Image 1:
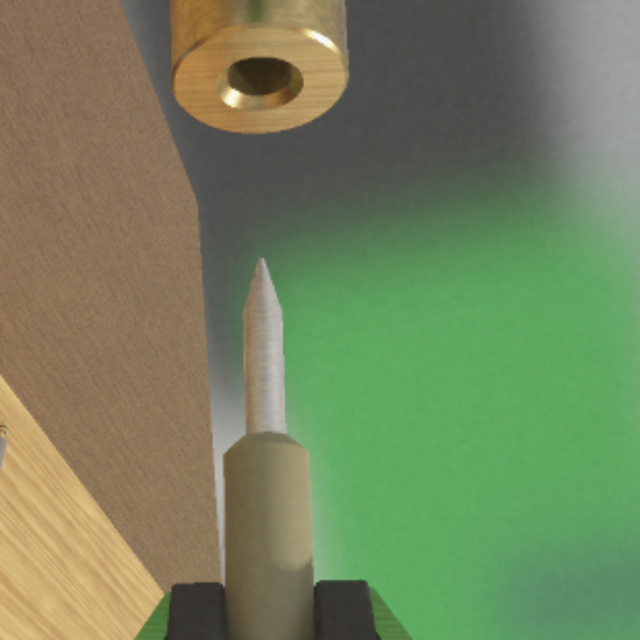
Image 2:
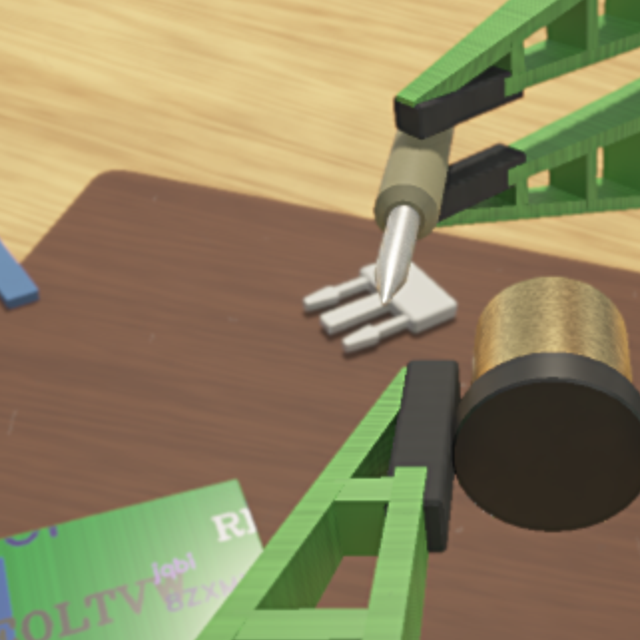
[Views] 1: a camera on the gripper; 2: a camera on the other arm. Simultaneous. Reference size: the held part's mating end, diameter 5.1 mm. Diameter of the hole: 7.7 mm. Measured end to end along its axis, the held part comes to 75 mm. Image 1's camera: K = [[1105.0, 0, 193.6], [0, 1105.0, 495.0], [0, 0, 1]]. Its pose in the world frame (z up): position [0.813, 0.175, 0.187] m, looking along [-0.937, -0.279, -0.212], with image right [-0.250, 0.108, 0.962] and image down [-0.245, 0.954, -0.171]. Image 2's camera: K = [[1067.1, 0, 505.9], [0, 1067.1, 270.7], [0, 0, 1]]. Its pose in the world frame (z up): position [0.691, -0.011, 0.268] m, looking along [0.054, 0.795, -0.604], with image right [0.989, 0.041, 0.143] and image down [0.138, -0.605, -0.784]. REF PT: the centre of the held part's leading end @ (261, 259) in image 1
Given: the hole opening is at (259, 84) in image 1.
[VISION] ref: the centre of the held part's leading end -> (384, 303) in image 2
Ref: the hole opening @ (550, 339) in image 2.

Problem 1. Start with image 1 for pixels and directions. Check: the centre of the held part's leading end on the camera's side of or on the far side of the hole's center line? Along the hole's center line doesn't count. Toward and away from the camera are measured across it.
Far side
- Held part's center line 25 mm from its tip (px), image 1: (265, 439)
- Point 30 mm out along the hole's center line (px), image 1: (265, 329)
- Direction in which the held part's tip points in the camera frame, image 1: [-0.01, -0.96, 0.26]
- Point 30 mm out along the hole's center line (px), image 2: (548, 230)
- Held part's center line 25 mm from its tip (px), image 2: (404, 219)
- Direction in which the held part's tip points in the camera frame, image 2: [-0.03, 0.52, -0.85]
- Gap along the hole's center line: 10 mm
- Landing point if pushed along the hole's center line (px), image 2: (374, 343)
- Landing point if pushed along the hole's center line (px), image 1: (259, 192)

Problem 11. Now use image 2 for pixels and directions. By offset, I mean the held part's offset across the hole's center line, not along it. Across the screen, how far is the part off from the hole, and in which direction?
23 mm to the left

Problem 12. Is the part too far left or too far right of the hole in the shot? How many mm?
Left, 23 mm

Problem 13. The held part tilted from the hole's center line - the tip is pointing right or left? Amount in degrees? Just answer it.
0 degrees

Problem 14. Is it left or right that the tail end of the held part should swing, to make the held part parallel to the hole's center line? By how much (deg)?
0 degrees

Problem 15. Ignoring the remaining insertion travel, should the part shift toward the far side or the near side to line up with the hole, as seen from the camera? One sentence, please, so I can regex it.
It should shift toward the near side.
